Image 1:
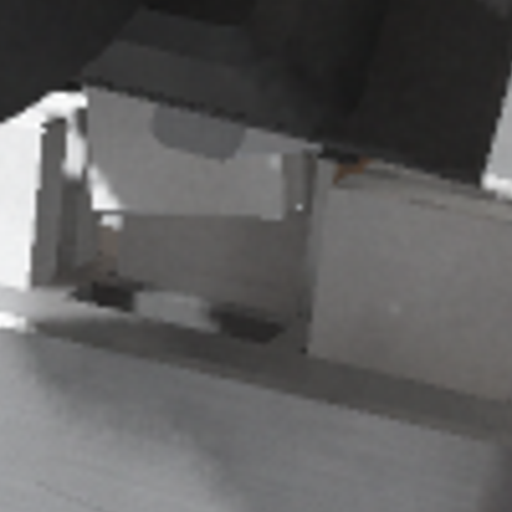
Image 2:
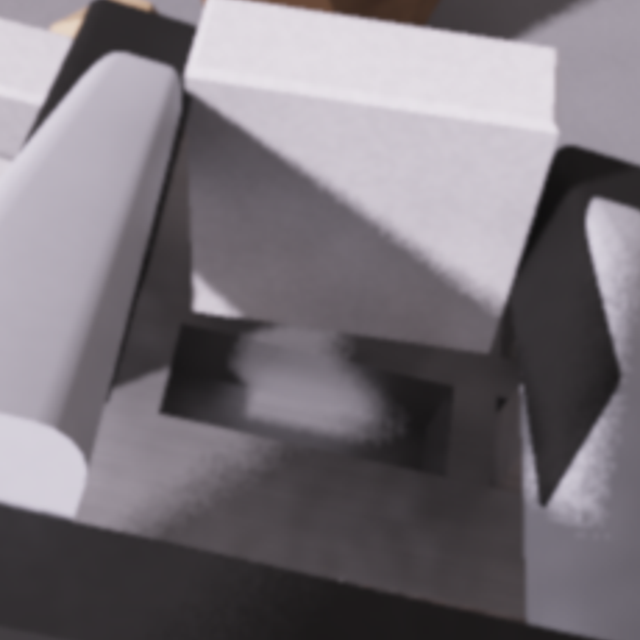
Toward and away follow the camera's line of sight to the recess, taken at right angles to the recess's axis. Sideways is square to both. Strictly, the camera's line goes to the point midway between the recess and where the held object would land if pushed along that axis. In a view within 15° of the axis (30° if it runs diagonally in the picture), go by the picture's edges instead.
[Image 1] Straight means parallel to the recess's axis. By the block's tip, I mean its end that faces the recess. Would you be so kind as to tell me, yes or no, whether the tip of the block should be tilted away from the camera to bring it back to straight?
Yes
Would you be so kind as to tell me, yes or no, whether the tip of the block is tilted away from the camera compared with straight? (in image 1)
No
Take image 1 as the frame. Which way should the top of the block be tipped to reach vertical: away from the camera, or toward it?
toward
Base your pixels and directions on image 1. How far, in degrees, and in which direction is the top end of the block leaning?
9° to the left
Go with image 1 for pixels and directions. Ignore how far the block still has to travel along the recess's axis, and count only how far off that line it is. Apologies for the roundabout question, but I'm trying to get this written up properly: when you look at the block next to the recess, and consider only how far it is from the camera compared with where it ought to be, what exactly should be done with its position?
Move it closer to the camera
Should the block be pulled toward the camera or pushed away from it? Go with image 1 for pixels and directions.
pulled
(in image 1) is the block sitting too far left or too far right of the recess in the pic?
too far right
